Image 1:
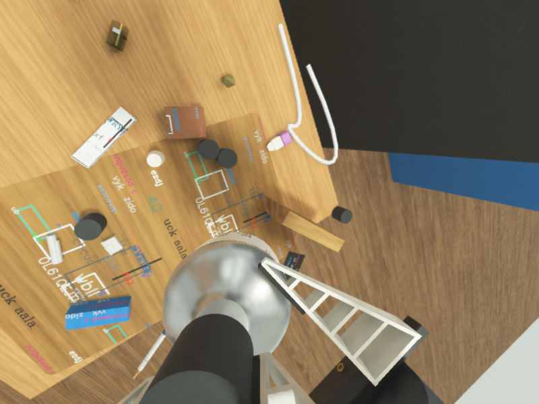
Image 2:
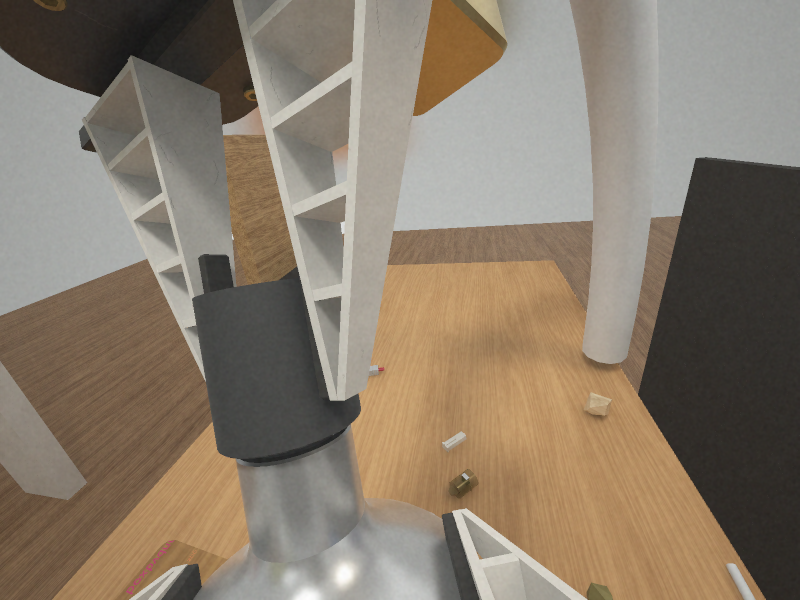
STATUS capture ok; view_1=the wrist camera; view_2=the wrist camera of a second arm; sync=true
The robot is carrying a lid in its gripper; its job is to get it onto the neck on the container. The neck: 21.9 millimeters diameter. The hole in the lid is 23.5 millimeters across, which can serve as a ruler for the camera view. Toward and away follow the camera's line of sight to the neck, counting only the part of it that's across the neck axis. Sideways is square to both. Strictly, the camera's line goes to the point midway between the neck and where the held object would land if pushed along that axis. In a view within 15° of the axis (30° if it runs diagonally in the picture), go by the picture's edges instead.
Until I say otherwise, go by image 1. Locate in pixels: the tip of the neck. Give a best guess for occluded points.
(215, 349)

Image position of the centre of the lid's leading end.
(214, 353)

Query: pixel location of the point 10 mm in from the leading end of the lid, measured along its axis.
(208, 375)

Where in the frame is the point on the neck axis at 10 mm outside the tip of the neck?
(209, 370)

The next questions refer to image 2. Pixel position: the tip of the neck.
(295, 435)

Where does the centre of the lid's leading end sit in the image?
(293, 425)

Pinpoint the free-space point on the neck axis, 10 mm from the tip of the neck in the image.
(287, 385)

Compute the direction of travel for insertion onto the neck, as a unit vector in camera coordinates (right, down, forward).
[0.18, 0.98, -0.02]

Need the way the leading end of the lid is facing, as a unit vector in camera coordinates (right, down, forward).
[0.18, 0.98, -0.02]

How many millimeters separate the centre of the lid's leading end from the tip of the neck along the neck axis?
2.0 mm

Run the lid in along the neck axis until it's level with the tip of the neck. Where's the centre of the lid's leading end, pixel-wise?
(295, 435)

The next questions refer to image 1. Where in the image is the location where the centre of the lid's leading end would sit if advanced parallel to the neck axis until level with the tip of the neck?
(215, 349)

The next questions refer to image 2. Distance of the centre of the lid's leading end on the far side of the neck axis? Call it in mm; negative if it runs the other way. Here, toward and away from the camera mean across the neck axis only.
0.0

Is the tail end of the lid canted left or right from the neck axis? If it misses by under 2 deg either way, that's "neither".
neither
